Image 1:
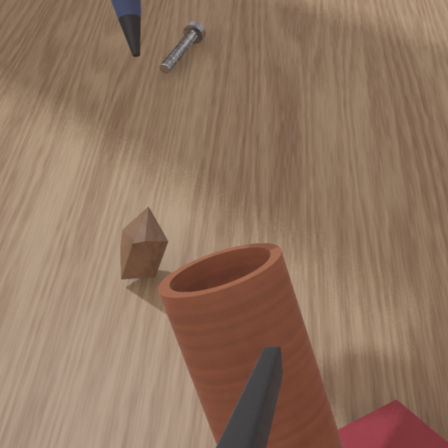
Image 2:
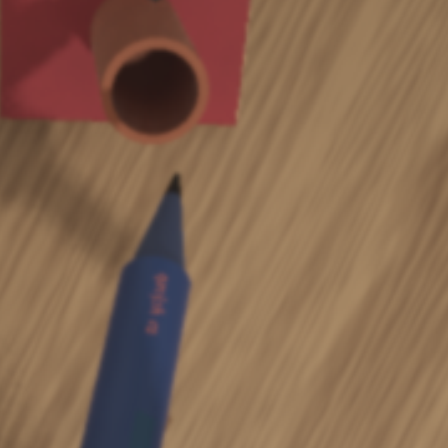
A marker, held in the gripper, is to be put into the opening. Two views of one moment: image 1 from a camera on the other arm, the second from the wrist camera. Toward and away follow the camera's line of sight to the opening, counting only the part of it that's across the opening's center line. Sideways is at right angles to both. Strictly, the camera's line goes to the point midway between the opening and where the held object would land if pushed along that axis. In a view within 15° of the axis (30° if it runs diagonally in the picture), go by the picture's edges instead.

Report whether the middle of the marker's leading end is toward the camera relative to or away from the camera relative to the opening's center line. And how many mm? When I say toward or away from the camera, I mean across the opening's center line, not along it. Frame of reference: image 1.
Away, 5 mm
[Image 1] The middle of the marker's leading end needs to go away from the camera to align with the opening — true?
No
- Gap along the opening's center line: 42 mm
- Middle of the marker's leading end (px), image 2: (177, 175)
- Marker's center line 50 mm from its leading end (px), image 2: (136, 372)
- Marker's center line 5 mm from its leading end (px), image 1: (131, 30)
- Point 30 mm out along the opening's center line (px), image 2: (168, 132)
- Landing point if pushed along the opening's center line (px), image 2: (157, 114)
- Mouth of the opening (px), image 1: (220, 268)
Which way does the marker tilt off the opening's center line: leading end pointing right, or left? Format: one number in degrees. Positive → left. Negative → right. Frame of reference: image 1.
8
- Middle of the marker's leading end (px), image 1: (136, 55)
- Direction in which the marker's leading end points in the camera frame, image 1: [0.23, 0.96, -0.15]
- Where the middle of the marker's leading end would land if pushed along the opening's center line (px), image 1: (209, 264)
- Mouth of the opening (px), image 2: (154, 92)
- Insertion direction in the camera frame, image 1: [0.24, 0.92, 0.31]
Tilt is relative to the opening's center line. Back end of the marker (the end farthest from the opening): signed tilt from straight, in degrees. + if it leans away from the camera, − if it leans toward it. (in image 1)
26°
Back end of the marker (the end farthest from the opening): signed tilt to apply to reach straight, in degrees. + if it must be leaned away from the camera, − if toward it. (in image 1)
-26°
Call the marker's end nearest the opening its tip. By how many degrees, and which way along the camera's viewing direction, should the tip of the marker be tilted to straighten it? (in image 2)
19° away from the camera
